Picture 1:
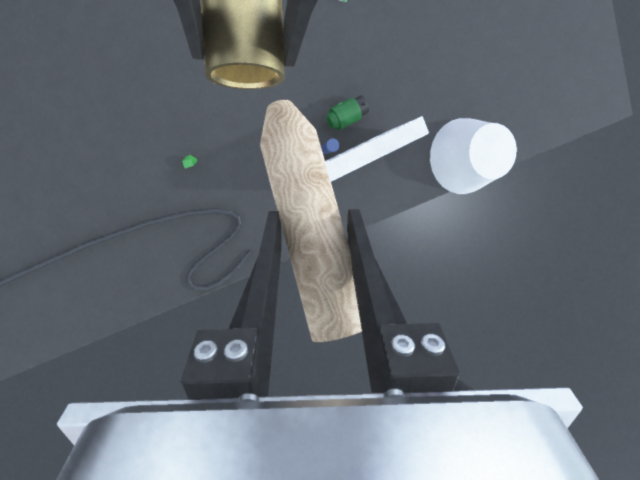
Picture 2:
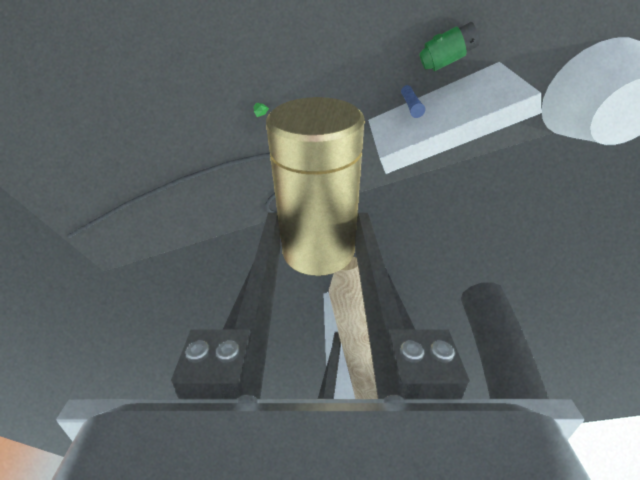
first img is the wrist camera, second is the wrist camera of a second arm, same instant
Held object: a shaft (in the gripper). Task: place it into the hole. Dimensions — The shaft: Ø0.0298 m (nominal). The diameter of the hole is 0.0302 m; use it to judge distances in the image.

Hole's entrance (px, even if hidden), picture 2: (318, 247)
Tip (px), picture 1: (279, 107)
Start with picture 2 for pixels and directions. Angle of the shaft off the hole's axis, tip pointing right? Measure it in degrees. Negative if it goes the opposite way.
-11.8
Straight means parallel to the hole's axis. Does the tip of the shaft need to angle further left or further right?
Further right
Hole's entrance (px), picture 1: (245, 77)
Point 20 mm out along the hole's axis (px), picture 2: (319, 272)
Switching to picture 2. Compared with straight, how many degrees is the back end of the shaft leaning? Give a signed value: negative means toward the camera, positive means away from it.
-14.4°
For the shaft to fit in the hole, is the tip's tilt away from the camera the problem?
Yes
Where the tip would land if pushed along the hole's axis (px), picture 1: (278, 79)
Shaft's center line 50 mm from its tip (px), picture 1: (304, 197)
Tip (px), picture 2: (348, 263)
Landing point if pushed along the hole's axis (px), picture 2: (349, 246)
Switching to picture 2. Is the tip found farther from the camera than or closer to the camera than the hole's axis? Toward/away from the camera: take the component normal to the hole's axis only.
Farther
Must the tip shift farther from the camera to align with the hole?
No
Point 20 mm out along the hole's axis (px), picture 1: (247, 118)
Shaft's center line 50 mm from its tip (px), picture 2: (361, 328)
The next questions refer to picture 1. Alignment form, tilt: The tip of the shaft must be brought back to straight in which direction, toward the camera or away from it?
The tip must be brought back 14.2° toward the camera.
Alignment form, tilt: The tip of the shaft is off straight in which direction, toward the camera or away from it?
The tip is off straight by 14.2° away from the camera.
